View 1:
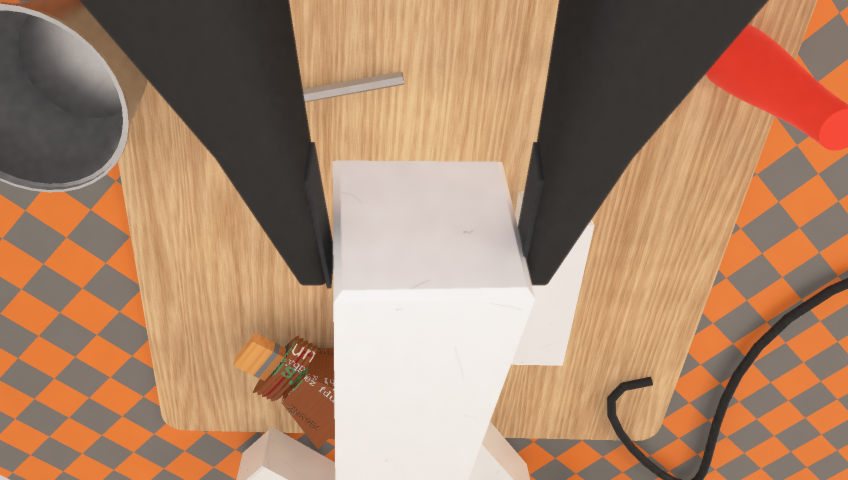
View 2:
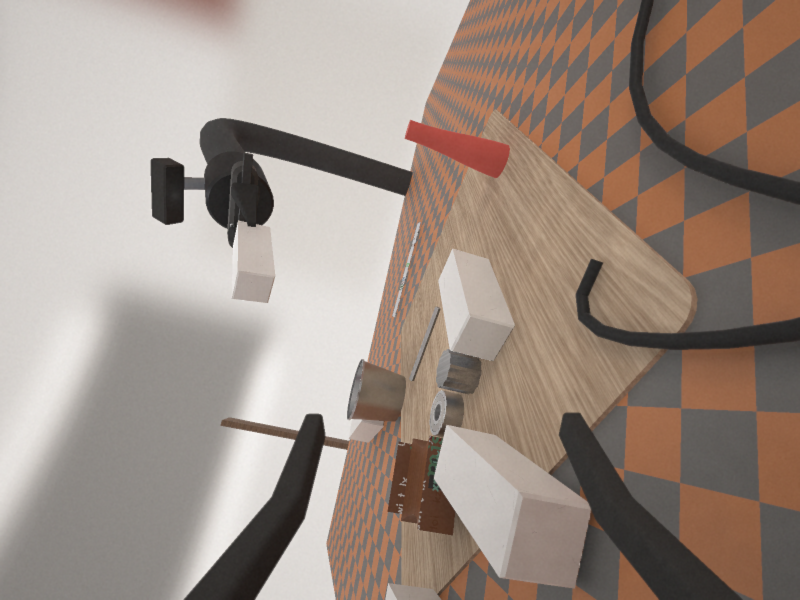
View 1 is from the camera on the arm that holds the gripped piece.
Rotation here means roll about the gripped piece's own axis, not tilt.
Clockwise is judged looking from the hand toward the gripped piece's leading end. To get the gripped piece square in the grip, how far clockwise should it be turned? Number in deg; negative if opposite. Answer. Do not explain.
+5
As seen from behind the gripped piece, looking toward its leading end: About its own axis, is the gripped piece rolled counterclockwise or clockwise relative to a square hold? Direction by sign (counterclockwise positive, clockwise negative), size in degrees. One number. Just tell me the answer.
+5
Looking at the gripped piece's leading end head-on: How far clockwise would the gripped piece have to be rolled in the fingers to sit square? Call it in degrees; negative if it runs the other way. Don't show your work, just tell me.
-5
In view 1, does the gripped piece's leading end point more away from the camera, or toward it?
Away
